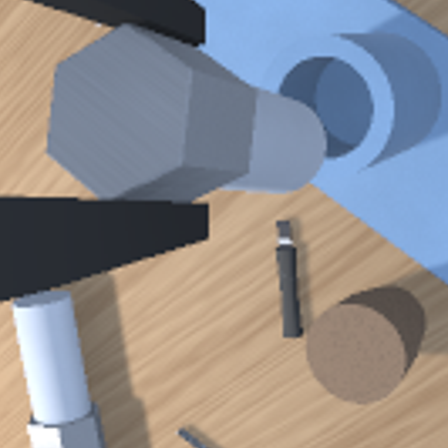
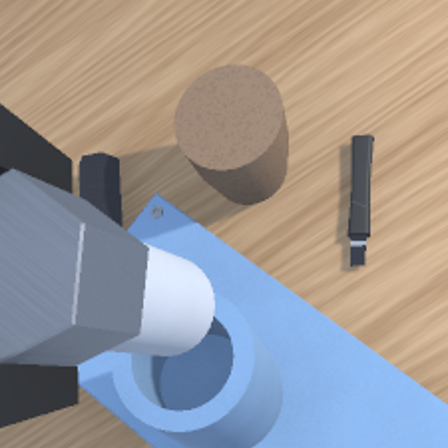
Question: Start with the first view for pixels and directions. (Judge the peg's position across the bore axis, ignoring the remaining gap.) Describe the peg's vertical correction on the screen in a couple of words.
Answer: Move it up
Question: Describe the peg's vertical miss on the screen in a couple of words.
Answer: Too far down
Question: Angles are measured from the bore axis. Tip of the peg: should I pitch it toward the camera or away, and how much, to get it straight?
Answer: Toward, 7°
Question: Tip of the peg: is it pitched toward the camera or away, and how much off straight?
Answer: Away, 7°
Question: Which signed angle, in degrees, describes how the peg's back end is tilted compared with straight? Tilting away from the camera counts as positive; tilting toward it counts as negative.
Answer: -7°
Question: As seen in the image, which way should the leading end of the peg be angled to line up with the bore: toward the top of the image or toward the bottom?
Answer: top
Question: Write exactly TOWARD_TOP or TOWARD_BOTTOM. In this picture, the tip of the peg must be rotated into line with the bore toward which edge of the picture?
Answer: TOWARD_TOP
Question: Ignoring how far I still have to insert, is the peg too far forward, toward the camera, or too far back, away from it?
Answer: It's too far back.
